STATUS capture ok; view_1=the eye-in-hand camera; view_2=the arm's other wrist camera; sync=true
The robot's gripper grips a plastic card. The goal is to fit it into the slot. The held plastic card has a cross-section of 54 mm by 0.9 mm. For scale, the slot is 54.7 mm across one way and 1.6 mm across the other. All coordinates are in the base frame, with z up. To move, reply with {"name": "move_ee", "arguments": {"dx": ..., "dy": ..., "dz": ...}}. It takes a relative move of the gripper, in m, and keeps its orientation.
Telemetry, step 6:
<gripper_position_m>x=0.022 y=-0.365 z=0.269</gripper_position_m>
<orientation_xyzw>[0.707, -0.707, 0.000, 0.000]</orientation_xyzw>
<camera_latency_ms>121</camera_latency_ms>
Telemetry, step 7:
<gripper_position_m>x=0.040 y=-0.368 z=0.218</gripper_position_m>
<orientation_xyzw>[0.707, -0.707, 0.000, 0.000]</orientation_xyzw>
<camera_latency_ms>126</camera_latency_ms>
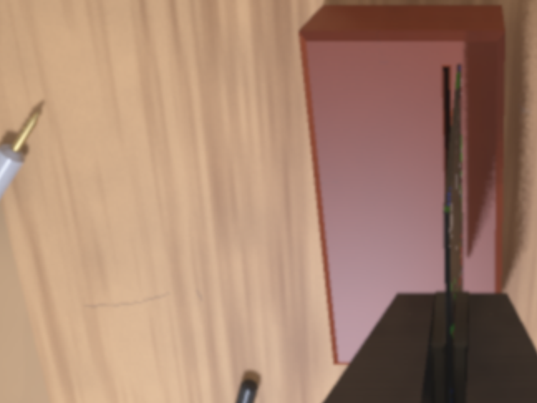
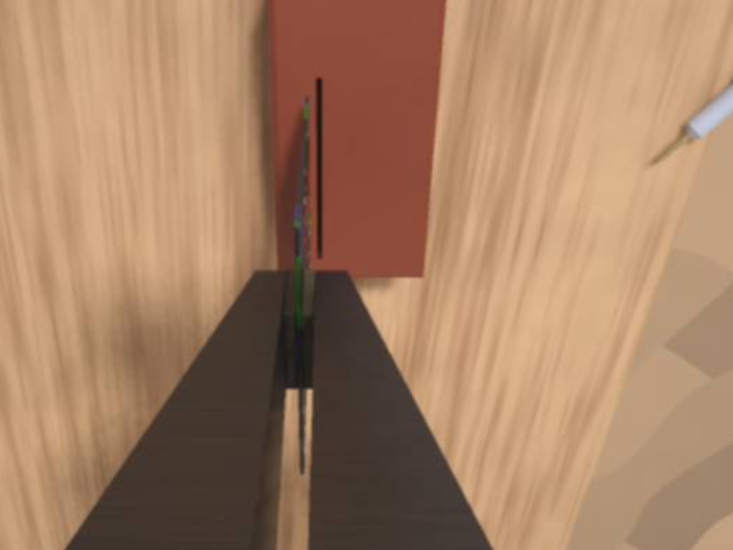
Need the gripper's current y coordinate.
-0.368 m

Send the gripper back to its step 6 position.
{"name": "move_ee", "arguments": {"dx": -0.018, "dy": 0.003, "dz": 0.051}}

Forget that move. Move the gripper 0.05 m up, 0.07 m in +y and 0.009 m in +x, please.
{"name": "move_ee", "arguments": {"dx": 0.009, "dy": 0.070, "dz": 0.050}}
